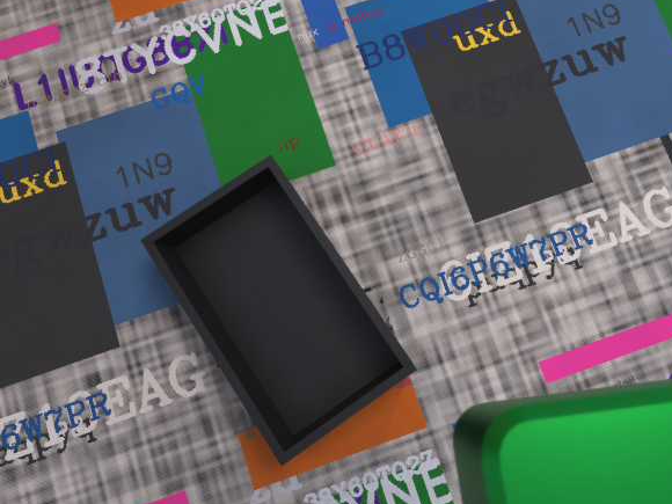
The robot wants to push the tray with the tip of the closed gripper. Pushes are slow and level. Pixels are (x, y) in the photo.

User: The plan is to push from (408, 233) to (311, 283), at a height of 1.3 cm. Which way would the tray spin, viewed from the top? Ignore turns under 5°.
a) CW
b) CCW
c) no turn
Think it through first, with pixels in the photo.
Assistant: In the photo, it goes mostly left.
The center of mass is at (283, 303).
The push's line passes through the center of mass.
Pushing left, through the center of mass, slides it with almost no turn.
Answer: c
